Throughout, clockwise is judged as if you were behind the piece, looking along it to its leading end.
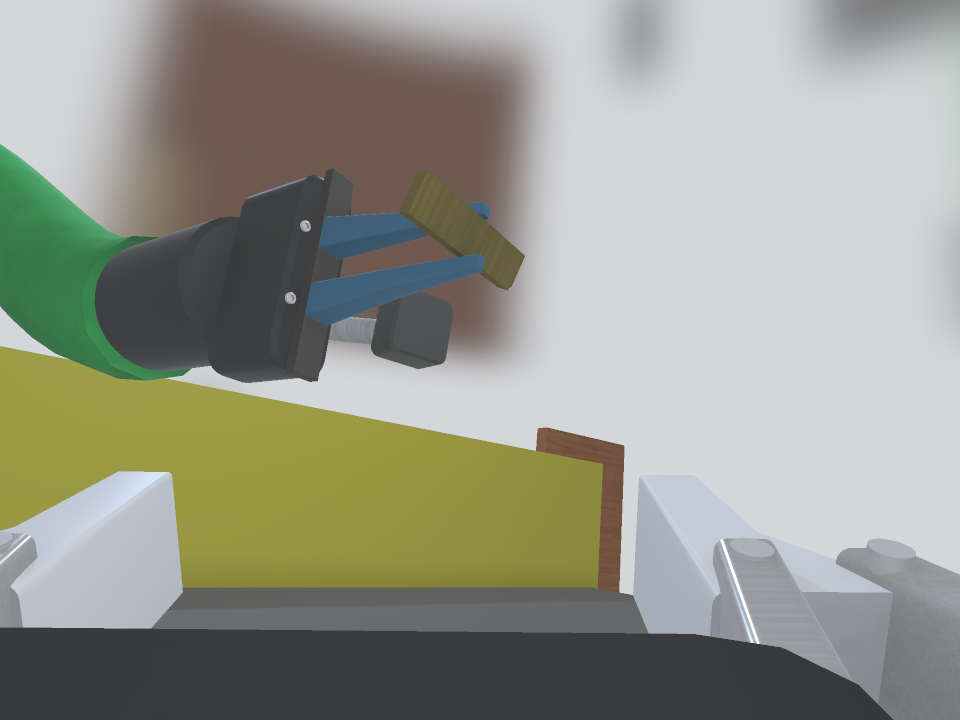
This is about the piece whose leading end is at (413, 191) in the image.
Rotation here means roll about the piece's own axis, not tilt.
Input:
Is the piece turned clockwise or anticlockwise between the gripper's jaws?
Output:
anticlockwise
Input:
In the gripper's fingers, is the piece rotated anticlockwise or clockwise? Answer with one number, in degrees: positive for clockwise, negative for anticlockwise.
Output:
-22
